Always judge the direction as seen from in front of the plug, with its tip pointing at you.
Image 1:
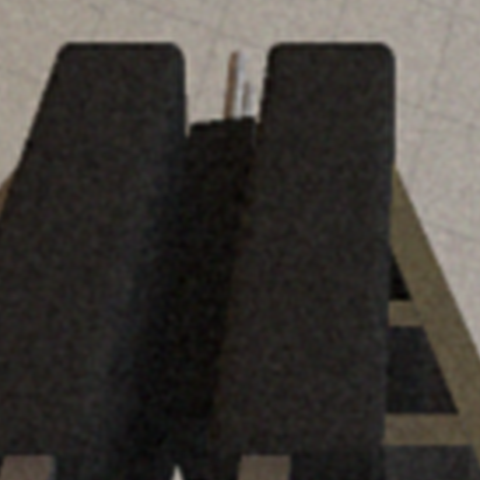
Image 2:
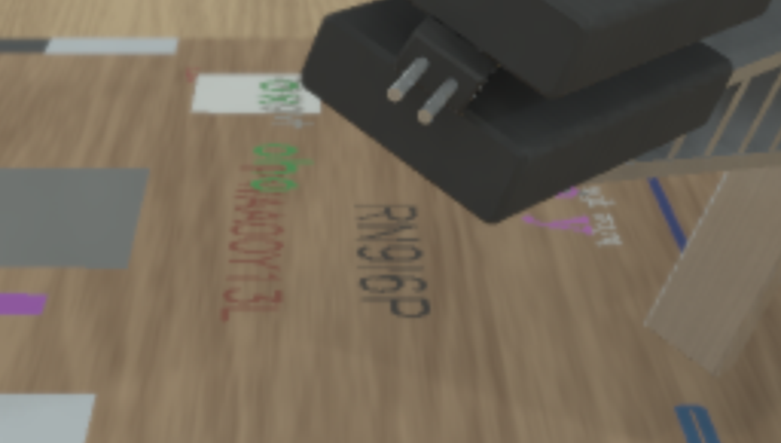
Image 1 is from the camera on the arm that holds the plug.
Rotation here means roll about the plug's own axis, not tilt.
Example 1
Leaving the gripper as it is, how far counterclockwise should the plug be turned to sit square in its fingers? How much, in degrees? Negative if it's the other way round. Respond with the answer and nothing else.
9
